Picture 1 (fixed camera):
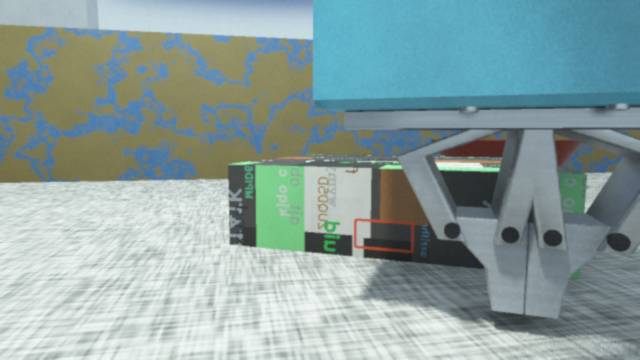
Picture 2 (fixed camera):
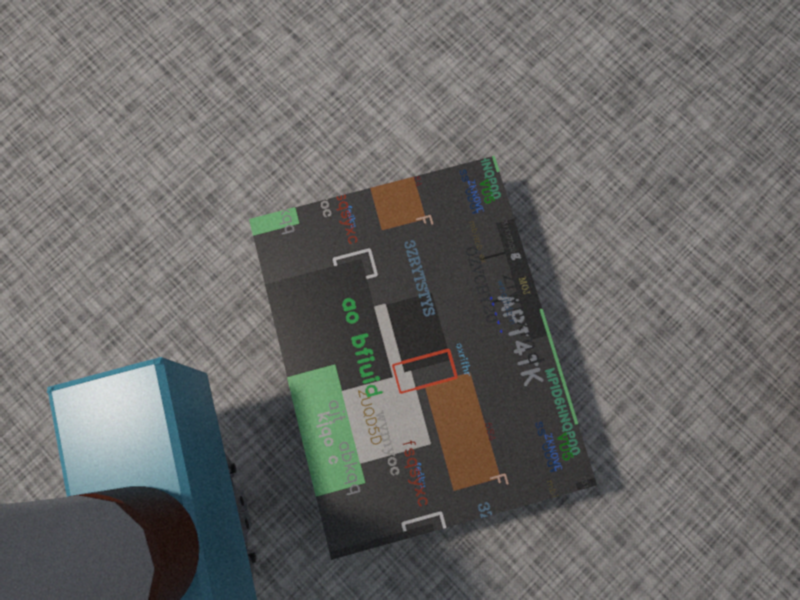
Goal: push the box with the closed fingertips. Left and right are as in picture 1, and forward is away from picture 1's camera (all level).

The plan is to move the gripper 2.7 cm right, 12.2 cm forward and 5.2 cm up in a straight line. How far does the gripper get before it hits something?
About 3.7 cm
